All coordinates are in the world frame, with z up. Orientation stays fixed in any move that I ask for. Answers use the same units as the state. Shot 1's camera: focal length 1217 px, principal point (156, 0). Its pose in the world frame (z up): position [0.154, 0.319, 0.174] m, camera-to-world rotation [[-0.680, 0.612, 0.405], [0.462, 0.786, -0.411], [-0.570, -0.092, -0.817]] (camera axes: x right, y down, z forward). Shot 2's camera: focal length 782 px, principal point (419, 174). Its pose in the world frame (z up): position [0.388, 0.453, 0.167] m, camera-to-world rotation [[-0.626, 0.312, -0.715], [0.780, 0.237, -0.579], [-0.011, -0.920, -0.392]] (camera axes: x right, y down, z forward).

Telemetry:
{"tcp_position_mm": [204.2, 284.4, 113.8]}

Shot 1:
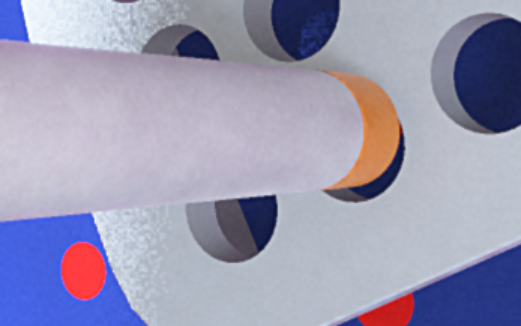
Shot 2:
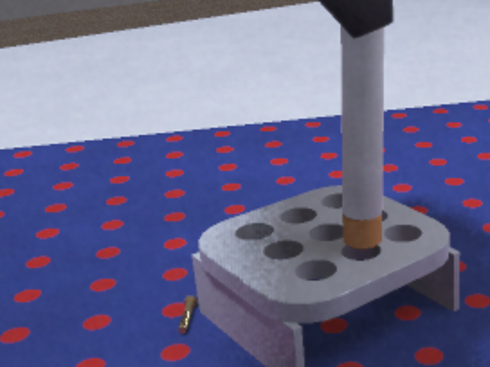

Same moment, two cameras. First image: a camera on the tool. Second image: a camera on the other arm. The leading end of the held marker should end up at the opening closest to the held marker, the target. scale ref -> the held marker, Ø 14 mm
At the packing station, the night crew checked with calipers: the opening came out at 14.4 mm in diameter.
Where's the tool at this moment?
[204.2, 284.4, 113.8]
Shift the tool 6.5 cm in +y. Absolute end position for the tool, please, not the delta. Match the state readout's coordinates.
[204.2, 349.4, 113.8]
